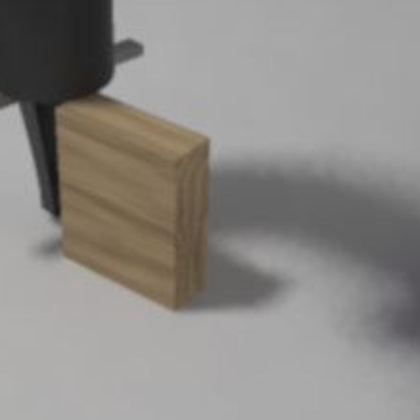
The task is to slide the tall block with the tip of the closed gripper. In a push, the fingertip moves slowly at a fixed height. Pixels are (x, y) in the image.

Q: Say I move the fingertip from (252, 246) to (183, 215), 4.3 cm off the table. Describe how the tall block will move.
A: It slides along with almost no turn.

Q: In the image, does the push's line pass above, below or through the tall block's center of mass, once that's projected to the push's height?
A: Through it

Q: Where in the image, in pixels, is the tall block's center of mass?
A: (132, 200)

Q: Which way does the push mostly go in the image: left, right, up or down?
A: left
